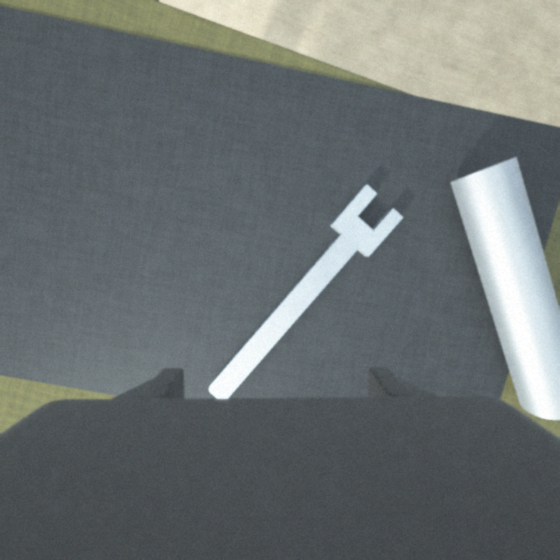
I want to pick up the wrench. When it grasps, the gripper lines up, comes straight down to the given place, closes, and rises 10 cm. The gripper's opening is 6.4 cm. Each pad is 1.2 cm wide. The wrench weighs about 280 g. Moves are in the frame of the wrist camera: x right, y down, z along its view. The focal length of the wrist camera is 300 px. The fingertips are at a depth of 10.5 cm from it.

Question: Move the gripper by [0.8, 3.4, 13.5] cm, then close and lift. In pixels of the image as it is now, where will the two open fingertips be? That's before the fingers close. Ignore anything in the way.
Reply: [248, 369] and [328, 369]

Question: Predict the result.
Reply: A finger hits the wrench on the way in.

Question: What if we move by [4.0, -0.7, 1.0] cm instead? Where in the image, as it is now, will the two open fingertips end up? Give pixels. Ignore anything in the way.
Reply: [298, 360] and [464, 359]

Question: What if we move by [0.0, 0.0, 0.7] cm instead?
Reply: [191, 381] and [361, 380]

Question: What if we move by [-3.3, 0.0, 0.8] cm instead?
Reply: [105, 380] and [275, 379]

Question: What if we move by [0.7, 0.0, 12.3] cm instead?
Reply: [245, 329] and [329, 329]

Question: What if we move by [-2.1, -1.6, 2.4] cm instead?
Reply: [153, 331] and [302, 330]

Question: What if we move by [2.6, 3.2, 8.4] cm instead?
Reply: [268, 391] and [369, 390]

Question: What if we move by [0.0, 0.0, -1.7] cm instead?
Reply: [166, 408] and [383, 407]
